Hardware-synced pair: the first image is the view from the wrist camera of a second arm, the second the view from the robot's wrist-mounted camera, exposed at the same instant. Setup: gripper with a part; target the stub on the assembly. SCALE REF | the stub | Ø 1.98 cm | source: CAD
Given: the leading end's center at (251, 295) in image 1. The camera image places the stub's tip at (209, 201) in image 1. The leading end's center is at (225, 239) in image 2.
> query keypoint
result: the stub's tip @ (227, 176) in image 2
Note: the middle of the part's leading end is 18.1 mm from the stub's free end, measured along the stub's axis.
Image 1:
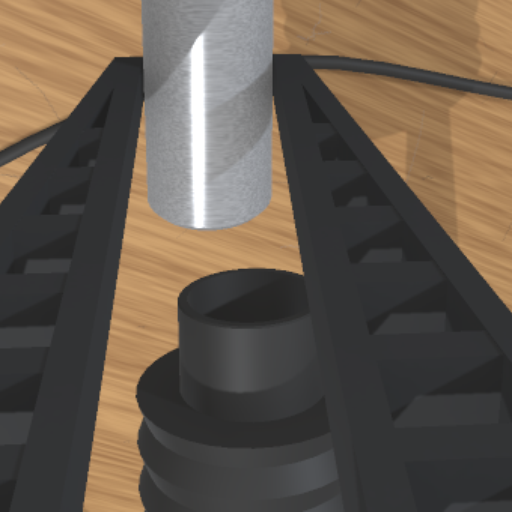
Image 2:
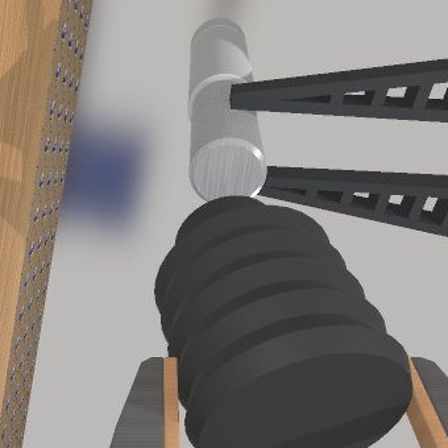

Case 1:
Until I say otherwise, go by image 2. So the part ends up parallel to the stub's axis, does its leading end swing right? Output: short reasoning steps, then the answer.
Leading end at (225, 239)
50 mm back along its center line: (303, 420)
If it were straight, that would be at (236, 419)
The difference has a component of 68.4 px right
At about 6.16 px/mm, that's 68.4 / 6.16 = 11.1 mm
Its back end leans asin(11.1 / 50) = 13° that way, so its leading end points left
Final answer: yes

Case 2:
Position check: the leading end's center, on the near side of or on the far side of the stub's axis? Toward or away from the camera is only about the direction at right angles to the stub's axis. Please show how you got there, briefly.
Image 2: leading end at (225, 239), stub at (227, 176)
Image 1: leading end at (251, 295), stub at (209, 201)
Let g be the gap along the axis, d the offset away from image 2's camera, and s the offset to the right in image 2
s ≈ -1.5 mm
In image 2 it looks 14.6 mm out along the axis: 0.49 g + 0.87 d + 0.01 s = 14.6
In image 1 it looks 15.5 mm out along the axis: 0.86 g + 0.09 d + 0.5 s = 15.5
Solving: g = 18.2 mm, d = 6.5 mm
Final answer: far side

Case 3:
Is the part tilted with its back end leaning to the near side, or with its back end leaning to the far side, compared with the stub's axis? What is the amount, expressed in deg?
far side, 3 deg

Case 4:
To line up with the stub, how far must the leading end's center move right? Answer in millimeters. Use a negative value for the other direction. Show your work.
Leading end at (225, 239), stub at (227, 176)
Gap along the axis ≈ 18.1 mm
Pushed straight on, it lands at (223, 198)
Its miss has a component of 6.0 px left
Scale that way ≈ 3.89 px/mm
Offset = 6.0 / 3.89 = 1.5 mm
Final answer: 1.5
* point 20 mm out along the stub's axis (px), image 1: (211, 307)
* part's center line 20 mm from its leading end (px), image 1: (254, 410)
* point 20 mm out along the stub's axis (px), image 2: (231, 220)
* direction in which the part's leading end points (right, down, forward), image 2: [-0.16, -0.66, 0.74]
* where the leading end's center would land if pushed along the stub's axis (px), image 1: (251, 198)

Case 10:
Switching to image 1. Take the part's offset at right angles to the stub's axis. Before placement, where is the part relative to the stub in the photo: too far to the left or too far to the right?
It's too far to the right.

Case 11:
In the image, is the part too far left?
No
